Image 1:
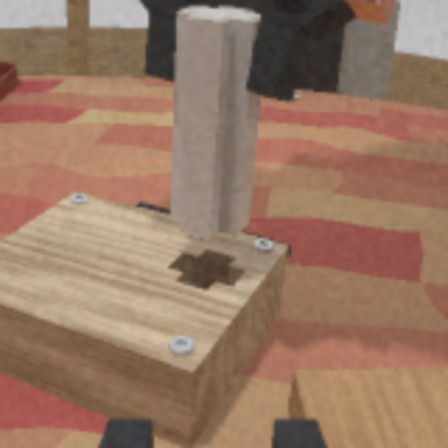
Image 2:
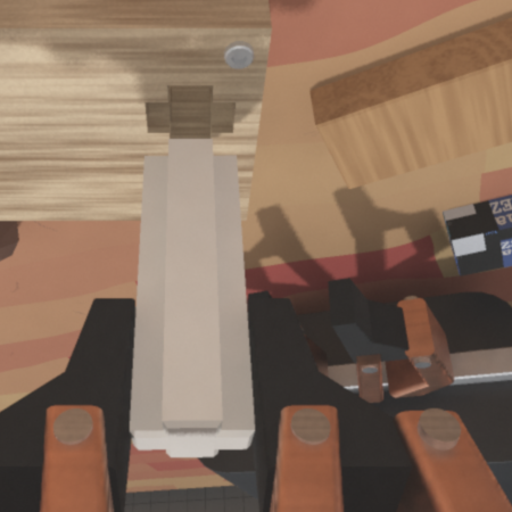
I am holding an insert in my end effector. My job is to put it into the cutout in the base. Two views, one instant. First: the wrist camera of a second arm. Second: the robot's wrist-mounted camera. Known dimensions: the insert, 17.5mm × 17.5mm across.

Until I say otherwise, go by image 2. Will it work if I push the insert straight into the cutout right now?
Yes. It's lined up and straight, so slide it straight in.
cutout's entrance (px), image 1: (206, 268)
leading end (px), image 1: (209, 223)
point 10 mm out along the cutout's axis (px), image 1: (208, 234)
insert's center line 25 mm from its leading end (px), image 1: (215, 127)
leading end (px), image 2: (190, 166)
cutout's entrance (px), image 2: (190, 118)
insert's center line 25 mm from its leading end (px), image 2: (191, 279)
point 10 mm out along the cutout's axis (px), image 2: (190, 154)
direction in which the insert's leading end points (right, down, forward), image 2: [-0.01, -0.81, 0.59]
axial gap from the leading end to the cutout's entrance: 13.0 mm
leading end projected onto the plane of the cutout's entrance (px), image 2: (190, 118)
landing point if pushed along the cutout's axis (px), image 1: (206, 269)
